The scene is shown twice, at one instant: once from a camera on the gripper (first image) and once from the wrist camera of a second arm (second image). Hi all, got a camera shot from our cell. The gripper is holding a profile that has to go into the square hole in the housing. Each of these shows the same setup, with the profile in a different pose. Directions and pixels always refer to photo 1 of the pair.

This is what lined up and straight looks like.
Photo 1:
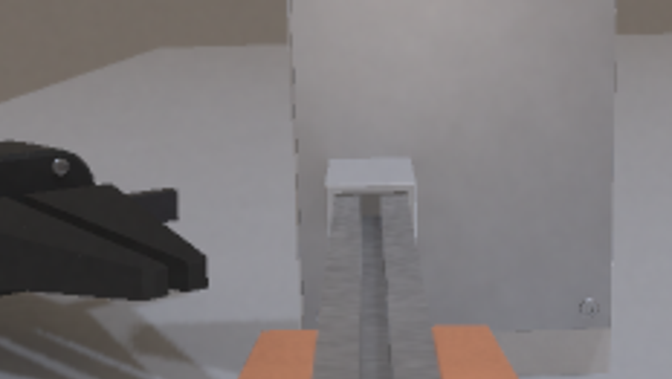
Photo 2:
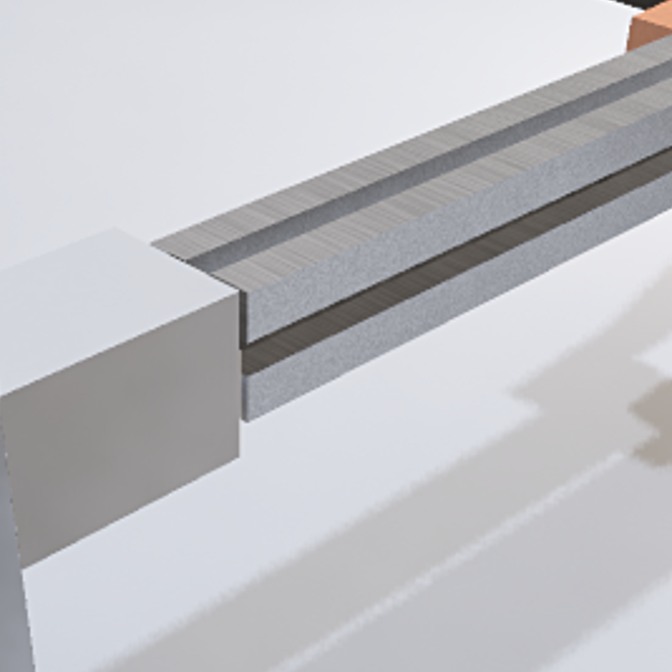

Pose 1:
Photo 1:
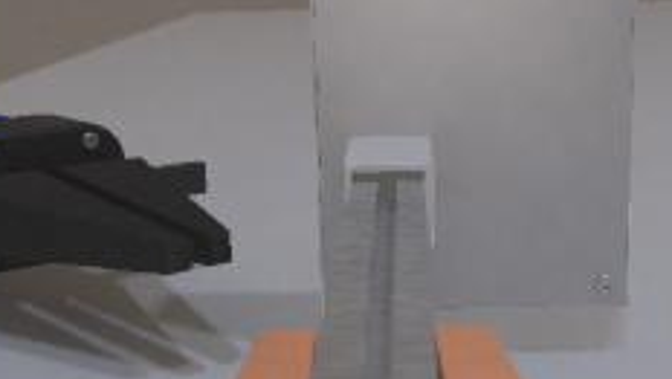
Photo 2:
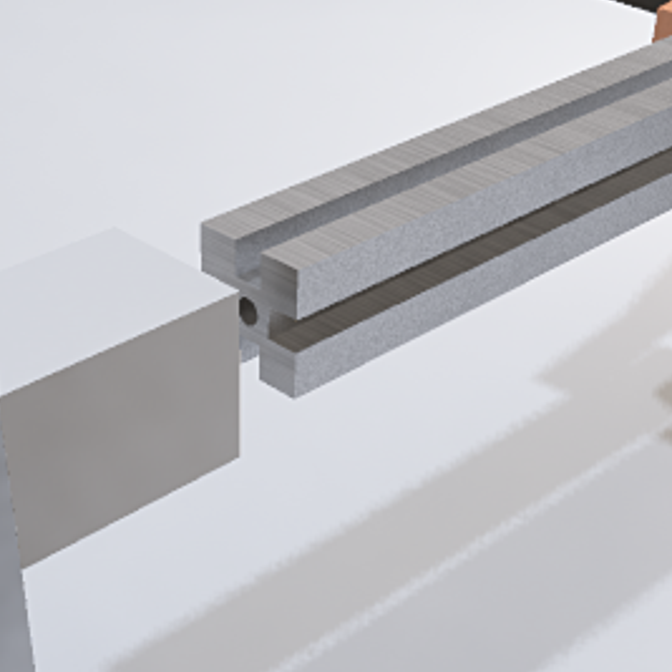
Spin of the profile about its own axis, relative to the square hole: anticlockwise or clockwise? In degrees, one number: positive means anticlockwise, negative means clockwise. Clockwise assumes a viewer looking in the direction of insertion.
0
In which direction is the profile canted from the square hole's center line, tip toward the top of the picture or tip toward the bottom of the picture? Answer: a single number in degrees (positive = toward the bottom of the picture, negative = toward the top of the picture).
0
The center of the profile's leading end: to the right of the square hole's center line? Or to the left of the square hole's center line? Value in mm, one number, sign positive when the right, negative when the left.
0.0

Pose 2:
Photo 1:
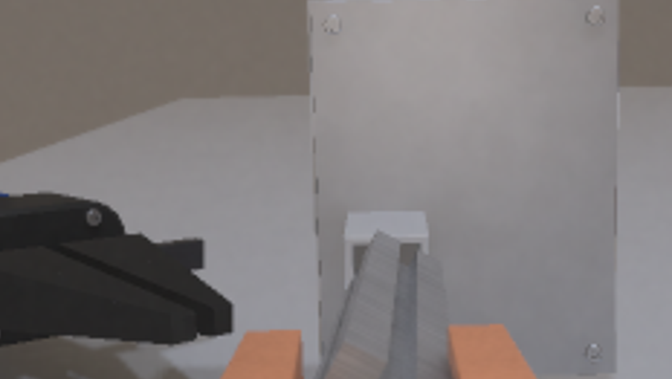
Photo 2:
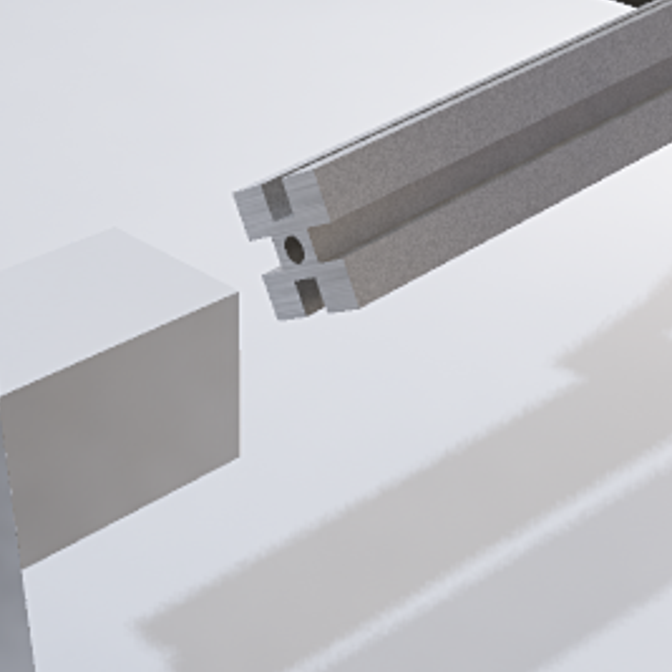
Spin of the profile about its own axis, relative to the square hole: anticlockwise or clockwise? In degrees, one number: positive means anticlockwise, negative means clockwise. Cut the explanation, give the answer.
-28
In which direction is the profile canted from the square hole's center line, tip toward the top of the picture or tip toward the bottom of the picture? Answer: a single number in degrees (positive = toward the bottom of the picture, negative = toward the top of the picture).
4
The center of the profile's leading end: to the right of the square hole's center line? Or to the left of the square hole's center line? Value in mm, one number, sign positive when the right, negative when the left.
1.1

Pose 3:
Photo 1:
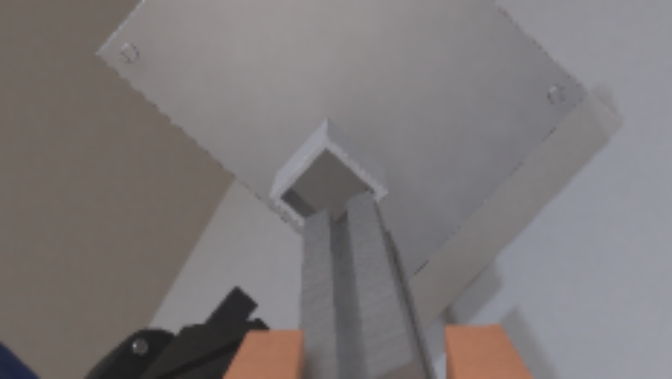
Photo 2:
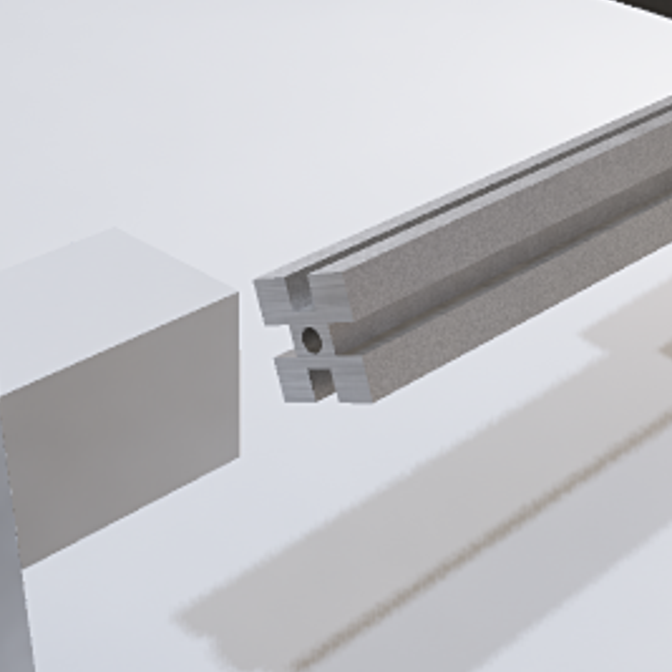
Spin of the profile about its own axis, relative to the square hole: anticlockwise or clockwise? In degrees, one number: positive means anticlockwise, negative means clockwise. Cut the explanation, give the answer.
-23
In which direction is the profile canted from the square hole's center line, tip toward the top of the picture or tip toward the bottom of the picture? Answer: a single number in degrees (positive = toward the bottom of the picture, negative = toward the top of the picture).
0
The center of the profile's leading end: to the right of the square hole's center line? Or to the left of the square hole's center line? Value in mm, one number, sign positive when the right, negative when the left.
5.1
